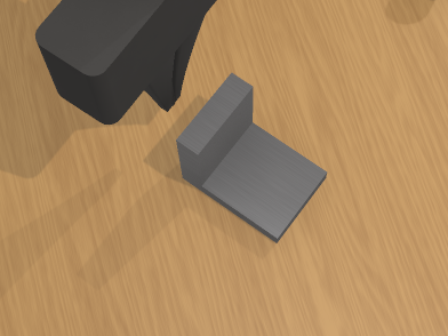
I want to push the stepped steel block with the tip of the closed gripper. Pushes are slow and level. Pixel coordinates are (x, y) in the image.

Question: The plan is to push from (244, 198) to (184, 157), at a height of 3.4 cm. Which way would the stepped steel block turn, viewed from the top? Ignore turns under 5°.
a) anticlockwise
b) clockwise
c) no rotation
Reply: b
